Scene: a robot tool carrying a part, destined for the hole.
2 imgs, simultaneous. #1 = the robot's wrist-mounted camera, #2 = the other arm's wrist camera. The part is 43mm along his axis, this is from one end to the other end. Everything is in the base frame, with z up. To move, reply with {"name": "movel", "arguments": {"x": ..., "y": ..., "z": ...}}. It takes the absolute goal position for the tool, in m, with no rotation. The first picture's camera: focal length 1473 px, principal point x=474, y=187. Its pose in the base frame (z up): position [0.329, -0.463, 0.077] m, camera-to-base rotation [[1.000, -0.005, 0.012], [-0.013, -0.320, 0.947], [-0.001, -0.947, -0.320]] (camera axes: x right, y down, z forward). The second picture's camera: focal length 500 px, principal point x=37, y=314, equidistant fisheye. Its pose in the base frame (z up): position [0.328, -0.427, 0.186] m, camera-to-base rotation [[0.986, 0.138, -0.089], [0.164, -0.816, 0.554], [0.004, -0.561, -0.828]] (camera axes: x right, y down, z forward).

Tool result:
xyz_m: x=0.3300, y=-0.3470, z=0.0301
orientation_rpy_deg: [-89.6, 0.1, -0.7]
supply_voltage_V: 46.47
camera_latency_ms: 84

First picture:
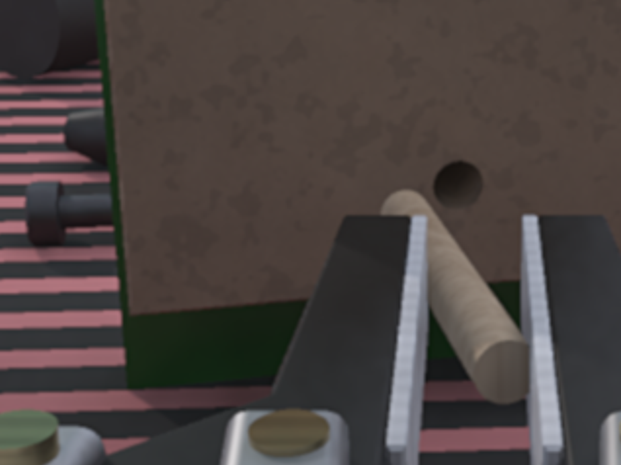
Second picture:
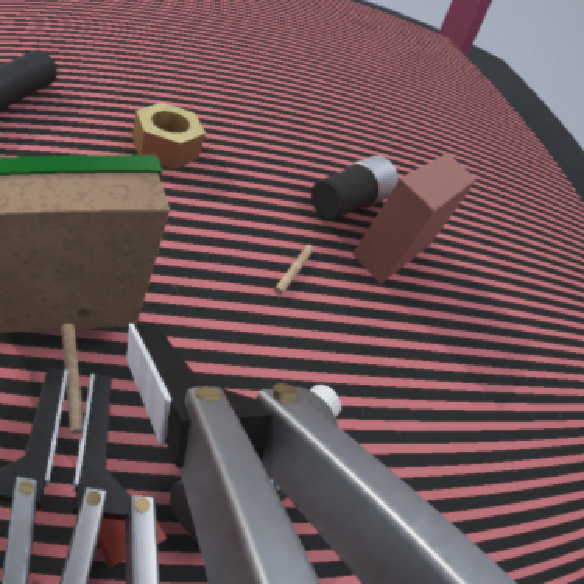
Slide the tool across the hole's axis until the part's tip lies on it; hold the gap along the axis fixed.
{"name": "movel", "arguments": {"x": 0.3365, "y": -0.3455, "z": 0.0308}}

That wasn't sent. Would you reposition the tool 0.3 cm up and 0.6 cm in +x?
{"name": "movel", "arguments": {"x": 0.3360, "y": -0.3470, "z": 0.0331}}
